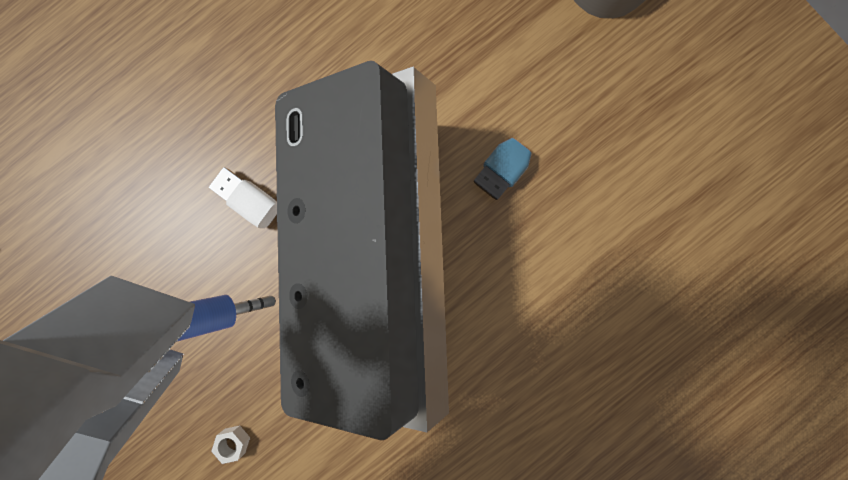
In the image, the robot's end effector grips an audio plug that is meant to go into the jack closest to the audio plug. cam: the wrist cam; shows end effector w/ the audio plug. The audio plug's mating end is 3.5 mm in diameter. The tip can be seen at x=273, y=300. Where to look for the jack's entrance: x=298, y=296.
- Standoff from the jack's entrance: 10.5 mm
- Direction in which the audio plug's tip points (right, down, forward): [0.59, -0.08, 0.80]
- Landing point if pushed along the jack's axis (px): x=299, y=296
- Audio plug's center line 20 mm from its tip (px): x=205, y=316
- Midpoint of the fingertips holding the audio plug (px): x=147, y=327
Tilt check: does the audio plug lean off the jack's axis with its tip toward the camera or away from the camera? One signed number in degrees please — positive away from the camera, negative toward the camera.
-8
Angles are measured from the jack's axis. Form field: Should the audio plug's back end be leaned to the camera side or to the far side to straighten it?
The back end should be leaned 8° to the camera side.
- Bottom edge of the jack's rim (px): x=298, y=301
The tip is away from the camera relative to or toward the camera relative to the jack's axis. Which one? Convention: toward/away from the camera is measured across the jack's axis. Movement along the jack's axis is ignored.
Toward
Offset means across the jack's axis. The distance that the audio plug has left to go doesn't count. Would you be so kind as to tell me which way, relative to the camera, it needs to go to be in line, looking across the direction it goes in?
Away from the camera
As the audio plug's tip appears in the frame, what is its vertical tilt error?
Tip tilted up
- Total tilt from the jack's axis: 9 degrees
